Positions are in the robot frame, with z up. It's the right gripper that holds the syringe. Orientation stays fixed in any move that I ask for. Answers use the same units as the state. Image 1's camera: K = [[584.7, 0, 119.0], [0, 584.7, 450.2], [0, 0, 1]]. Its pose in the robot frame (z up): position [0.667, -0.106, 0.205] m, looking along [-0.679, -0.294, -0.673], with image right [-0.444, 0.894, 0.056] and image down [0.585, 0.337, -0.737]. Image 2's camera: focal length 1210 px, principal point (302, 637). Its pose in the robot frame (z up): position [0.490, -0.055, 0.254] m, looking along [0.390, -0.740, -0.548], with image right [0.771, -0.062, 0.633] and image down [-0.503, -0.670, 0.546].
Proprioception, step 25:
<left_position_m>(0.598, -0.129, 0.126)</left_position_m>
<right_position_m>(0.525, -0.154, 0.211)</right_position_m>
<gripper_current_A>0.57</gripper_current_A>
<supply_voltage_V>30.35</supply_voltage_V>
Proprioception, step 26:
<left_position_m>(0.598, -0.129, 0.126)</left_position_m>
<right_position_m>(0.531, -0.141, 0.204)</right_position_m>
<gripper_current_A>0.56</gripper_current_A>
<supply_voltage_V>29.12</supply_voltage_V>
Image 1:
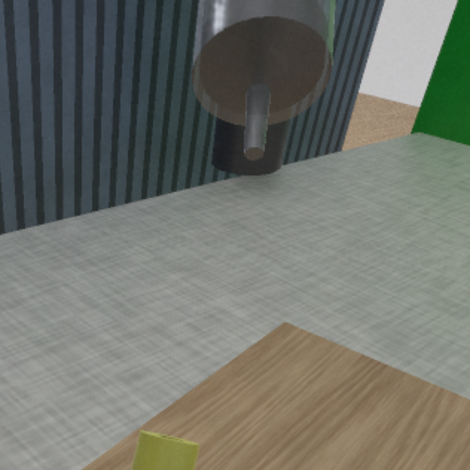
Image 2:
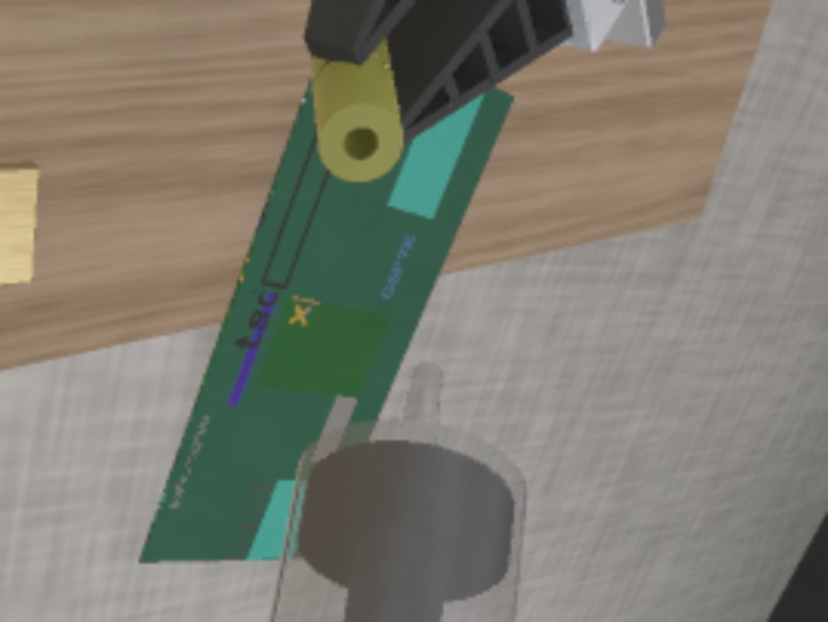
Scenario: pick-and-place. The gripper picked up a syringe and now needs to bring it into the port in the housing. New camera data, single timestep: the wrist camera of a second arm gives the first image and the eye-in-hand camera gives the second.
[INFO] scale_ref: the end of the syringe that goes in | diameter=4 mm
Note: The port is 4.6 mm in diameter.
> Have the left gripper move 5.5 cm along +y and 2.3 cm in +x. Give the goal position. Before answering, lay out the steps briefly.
Now at (0.598, -0.129, 0.126)
Move by (0.023, 0.055, 0.000)
x: 0.598 + 0.023 = 0.621
y: -0.129 + 0.055 = -0.074
z: 0.126 + 0.000 = 0.126
So: (0.621, -0.074, 0.126)
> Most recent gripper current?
0.56 A
